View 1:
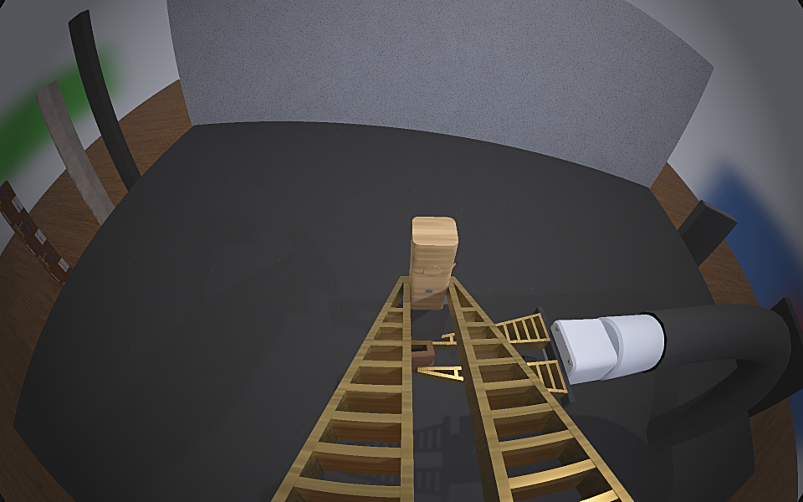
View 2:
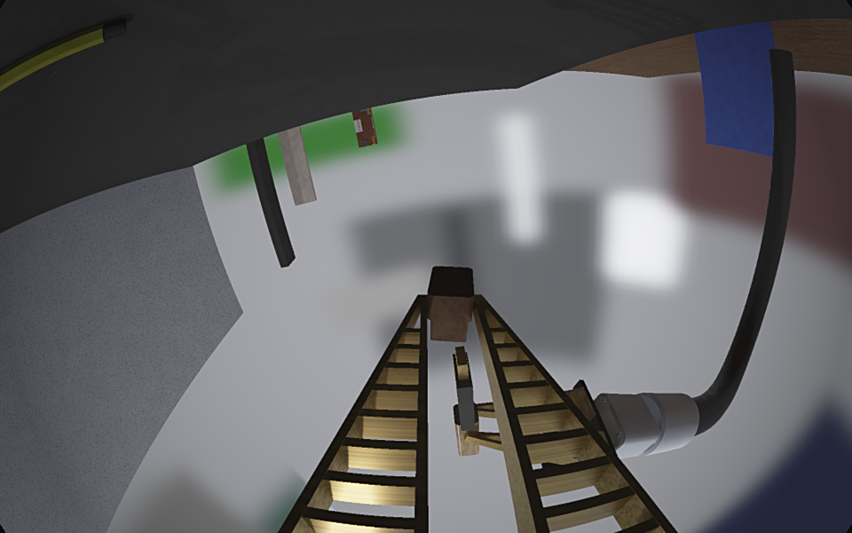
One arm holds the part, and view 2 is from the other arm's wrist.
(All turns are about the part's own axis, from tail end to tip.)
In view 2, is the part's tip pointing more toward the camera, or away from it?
Toward
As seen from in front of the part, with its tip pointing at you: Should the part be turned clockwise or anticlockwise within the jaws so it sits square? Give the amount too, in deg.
Clockwise, 0.1°
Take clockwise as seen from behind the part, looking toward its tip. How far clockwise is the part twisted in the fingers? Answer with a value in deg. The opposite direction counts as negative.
+0.1
